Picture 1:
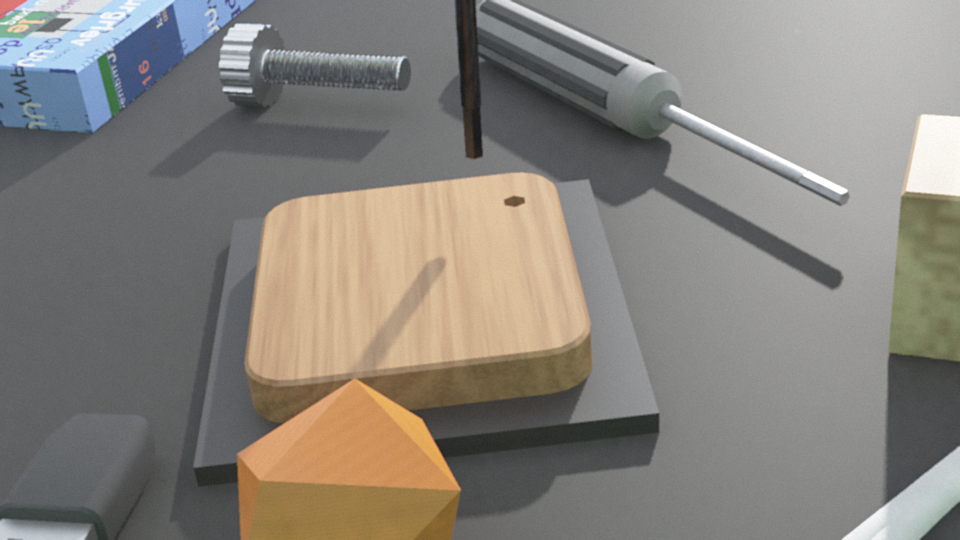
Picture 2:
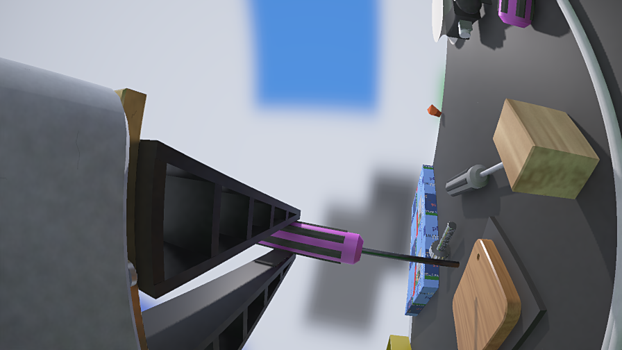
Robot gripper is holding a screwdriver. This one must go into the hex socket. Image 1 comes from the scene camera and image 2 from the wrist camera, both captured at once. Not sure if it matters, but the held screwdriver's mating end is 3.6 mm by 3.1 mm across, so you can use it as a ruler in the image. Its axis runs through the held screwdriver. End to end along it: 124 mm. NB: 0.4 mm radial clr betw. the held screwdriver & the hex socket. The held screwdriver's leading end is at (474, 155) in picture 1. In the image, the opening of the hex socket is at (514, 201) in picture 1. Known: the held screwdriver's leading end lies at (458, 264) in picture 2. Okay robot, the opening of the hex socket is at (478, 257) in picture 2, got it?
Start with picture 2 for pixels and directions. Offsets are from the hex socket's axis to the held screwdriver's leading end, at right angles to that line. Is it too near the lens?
No

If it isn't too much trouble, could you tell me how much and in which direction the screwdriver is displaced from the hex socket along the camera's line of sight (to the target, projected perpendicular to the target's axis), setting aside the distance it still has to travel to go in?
4.0 mm away from the camera

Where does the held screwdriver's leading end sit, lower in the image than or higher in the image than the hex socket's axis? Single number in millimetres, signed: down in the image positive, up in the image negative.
5.0

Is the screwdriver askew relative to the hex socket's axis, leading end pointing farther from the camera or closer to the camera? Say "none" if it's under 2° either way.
none

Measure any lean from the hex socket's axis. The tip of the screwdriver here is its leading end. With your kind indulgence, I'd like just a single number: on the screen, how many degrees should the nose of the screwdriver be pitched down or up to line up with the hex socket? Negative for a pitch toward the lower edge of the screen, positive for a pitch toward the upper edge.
+2°

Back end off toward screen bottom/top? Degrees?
Toward screen top, 2°

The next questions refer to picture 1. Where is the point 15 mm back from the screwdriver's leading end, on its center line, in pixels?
(469, 78)

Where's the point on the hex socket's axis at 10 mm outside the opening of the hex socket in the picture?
(510, 152)

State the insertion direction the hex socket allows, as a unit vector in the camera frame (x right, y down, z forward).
[0.09, 0.84, 0.53]

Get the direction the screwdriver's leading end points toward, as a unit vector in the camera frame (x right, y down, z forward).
[0.05, 0.85, 0.53]

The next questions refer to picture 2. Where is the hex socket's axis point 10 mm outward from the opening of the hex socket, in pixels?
(462, 255)

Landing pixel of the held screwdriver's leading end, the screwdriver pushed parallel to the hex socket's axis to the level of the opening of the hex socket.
(474, 265)

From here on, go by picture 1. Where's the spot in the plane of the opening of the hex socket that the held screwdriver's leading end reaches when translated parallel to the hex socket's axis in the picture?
(479, 204)

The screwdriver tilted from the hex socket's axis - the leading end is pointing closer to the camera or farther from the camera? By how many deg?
0°

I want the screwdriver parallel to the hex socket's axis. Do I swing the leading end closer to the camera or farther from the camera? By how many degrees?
0°

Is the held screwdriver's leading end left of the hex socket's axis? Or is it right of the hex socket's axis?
left

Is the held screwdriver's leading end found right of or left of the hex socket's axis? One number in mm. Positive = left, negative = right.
6.4
